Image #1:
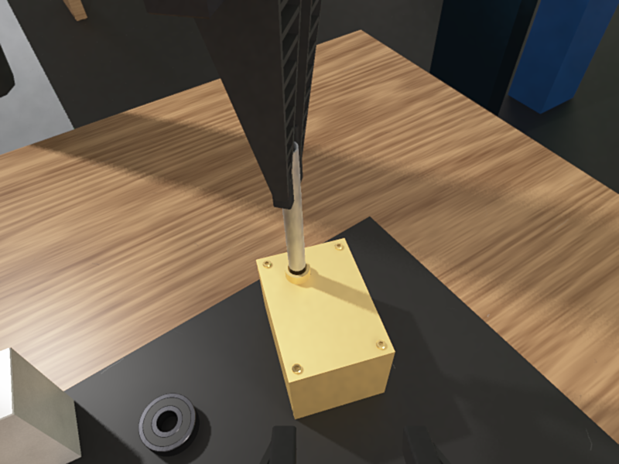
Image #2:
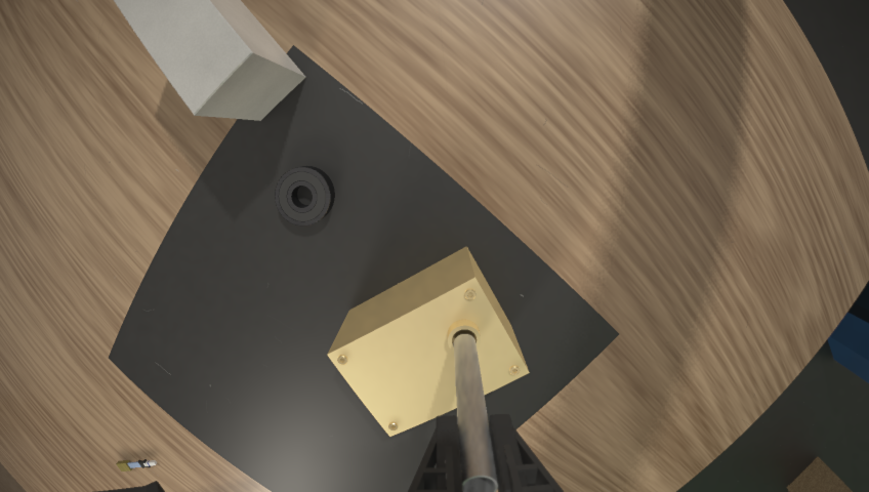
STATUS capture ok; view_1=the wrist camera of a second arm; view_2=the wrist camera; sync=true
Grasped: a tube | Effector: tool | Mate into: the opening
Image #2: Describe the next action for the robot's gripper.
It's lined up and straight, so guide it straight in.
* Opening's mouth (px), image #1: (297, 267)
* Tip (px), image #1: (297, 264)
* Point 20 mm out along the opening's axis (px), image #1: (295, 245)
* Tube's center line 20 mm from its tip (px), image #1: (295, 241)
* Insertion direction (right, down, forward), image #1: [0.03, 0.64, 0.77]
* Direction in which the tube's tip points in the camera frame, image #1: [0.04, 0.63, 0.77]
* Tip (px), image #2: (464, 343)
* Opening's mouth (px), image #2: (464, 340)
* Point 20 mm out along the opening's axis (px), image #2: (467, 363)
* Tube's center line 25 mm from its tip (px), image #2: (467, 374)
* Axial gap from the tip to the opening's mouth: 3.2 mm
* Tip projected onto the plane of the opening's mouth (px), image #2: (464, 340)
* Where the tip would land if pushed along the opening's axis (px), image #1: (297, 267)

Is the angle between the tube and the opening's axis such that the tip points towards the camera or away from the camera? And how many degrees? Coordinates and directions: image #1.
1° away
